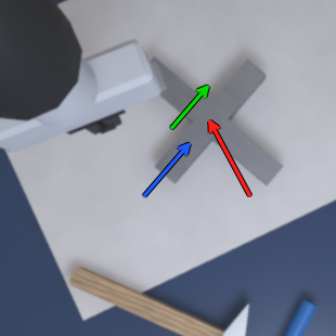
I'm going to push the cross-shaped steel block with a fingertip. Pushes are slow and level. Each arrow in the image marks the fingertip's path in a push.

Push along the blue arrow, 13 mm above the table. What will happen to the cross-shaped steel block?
It slides along with almost no turn.
